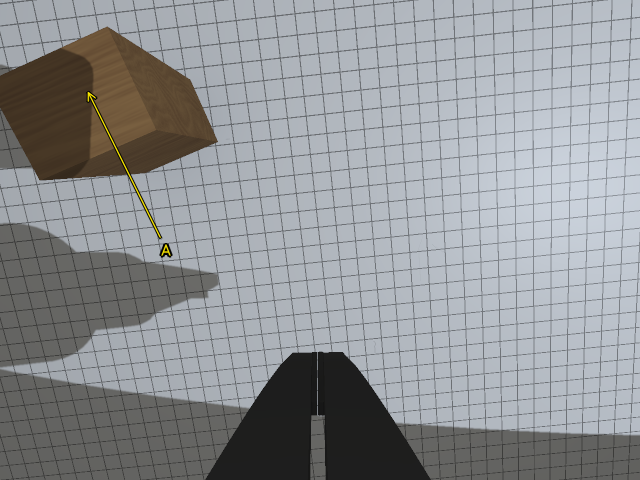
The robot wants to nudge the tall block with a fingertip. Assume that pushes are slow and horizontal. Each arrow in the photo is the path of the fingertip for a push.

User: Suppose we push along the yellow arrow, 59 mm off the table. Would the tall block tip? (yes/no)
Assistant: yes
